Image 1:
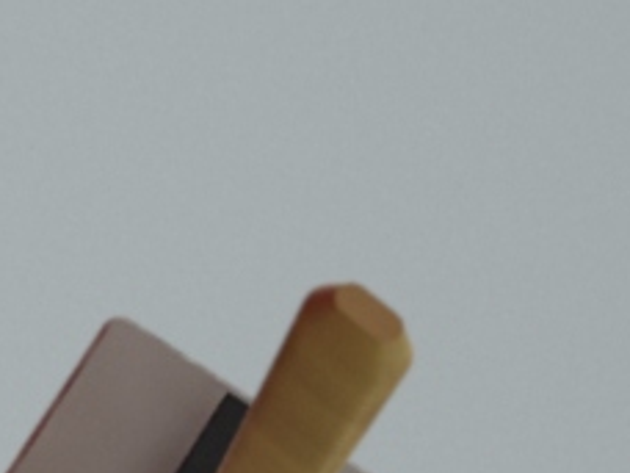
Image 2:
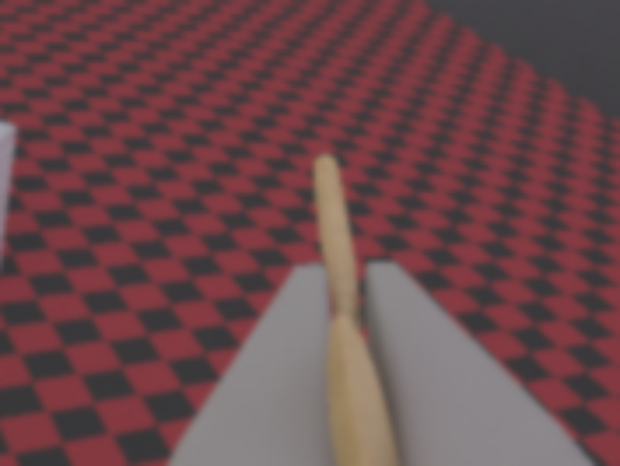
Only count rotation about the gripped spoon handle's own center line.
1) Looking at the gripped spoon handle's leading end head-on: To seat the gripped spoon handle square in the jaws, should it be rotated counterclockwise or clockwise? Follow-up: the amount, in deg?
counterclockwise, 9.5°
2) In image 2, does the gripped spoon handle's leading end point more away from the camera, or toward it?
away
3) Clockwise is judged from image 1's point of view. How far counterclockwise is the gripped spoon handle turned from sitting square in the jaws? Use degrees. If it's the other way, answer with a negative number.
-9.5
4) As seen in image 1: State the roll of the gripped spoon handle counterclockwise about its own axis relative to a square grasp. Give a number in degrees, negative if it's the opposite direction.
-9.5
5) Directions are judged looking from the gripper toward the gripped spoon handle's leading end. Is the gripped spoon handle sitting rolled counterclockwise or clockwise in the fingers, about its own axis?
counterclockwise
